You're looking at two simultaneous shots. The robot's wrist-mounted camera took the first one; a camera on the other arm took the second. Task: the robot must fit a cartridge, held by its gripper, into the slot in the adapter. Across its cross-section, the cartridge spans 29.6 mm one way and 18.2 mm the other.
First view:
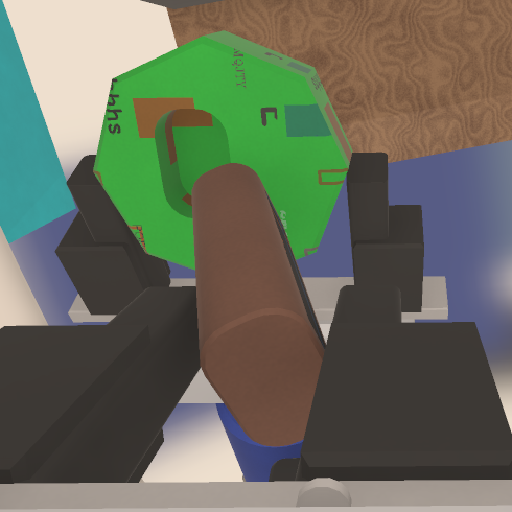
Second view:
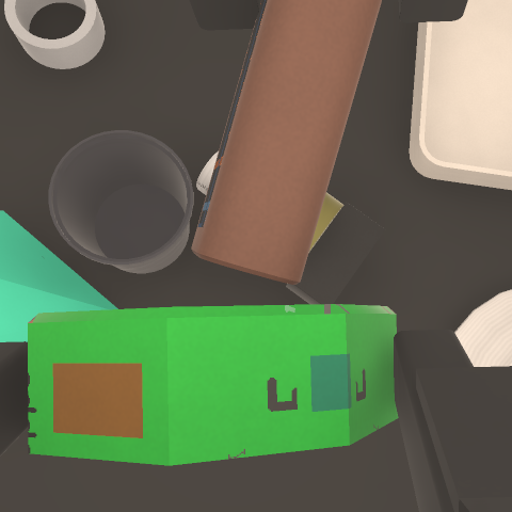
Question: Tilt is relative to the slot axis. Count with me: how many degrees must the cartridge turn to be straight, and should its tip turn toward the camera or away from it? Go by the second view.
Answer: 8 degrees, toward the camera.

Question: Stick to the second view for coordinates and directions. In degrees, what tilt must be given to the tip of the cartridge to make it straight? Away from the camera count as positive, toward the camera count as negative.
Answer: -8°

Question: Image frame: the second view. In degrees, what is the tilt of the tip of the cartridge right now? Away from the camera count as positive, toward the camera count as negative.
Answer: +8°

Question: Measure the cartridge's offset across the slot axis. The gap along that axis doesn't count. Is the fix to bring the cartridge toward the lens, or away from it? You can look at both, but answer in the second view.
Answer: Away from the lens, 13.8 mm.

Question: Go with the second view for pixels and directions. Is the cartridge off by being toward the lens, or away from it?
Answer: Toward the lens, 13.8 mm.

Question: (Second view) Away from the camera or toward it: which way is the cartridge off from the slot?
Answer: toward

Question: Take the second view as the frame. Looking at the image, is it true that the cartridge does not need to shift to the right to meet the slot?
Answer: Yes

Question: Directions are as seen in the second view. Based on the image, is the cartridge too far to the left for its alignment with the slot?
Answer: No

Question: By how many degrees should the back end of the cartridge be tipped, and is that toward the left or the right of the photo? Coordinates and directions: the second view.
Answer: 17°, toward the left.

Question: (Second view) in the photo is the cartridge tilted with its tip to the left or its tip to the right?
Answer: left

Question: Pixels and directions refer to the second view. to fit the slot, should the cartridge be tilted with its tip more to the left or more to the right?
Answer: right
